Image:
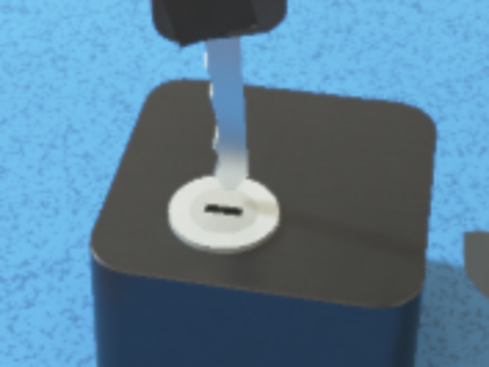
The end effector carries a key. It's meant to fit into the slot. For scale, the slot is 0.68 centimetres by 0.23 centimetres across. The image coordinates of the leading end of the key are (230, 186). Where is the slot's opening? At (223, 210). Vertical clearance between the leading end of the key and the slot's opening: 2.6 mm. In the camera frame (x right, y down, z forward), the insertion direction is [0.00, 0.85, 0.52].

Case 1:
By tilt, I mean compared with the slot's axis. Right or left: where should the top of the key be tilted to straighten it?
right
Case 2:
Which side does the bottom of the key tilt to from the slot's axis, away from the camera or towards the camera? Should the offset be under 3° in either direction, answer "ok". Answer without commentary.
ok
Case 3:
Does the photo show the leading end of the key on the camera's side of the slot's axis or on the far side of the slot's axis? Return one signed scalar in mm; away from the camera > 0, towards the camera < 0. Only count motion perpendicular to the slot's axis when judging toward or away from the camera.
3
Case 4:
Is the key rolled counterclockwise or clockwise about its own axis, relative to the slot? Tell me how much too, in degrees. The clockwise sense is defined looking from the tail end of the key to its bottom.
Can't tell exactly from this view: probably between 2° clockwise and 26° counterclockwise. A closer look or another angle would help.
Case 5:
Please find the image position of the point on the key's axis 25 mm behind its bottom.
(223, 70)
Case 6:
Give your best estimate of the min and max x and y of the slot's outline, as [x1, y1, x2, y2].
[203, 203, 243, 217]
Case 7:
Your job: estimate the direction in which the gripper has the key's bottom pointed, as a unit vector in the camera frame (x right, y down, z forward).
[0.06, 0.86, 0.51]
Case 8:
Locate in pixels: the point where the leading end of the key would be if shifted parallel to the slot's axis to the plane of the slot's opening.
(230, 198)
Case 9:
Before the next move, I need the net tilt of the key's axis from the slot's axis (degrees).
3°
